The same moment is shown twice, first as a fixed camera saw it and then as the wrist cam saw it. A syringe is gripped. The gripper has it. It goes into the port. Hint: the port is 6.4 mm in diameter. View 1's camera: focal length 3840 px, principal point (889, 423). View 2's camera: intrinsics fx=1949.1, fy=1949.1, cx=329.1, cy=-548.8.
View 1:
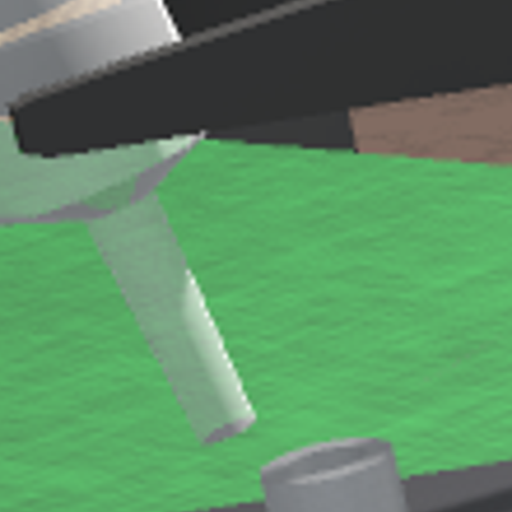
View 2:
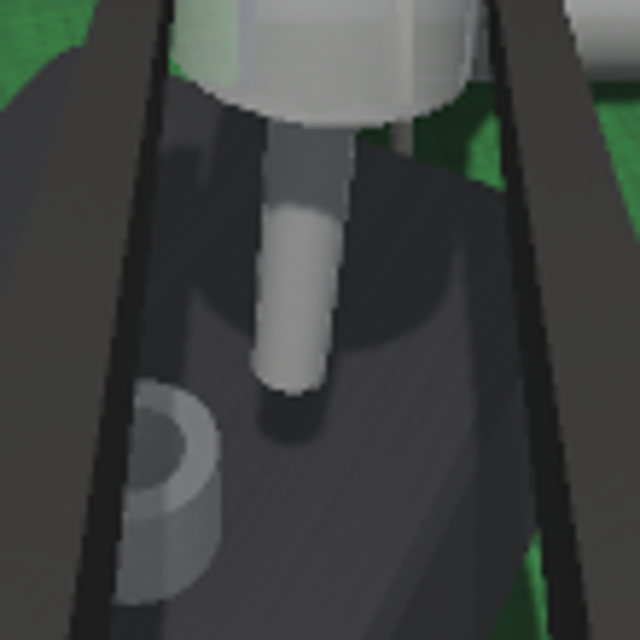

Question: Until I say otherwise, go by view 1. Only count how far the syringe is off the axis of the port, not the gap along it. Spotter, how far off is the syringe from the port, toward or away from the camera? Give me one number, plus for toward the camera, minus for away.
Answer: -8.4 mm
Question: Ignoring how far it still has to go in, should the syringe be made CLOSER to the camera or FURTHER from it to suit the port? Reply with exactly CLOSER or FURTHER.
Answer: CLOSER
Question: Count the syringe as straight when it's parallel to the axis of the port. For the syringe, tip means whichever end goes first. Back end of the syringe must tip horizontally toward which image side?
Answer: Right
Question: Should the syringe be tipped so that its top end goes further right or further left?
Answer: right
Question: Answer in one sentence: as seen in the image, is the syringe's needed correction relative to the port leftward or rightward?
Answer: Its needed correction is rightward.
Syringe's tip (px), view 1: (228, 430)
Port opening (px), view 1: (326, 460)
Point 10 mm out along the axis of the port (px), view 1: (299, 339)
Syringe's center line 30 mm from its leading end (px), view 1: (64, 92)
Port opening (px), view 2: (136, 448)
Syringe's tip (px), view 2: (289, 368)
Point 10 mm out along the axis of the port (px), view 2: (130, 331)
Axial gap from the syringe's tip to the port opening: 1.8 mm
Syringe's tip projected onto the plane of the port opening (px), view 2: (289, 388)
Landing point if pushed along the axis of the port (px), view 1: (233, 452)
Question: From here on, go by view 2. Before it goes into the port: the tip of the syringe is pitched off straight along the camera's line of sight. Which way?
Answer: Toward the lens
